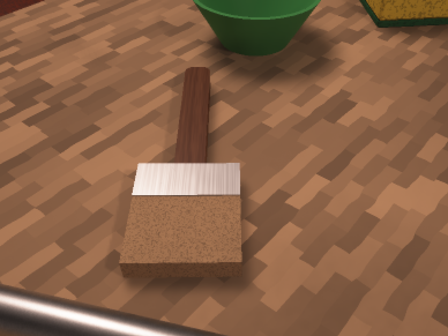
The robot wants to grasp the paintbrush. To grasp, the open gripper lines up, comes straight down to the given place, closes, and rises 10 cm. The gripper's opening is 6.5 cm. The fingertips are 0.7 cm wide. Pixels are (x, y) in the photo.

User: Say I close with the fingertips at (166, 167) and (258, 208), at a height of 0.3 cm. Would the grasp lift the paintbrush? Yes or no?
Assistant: Yes
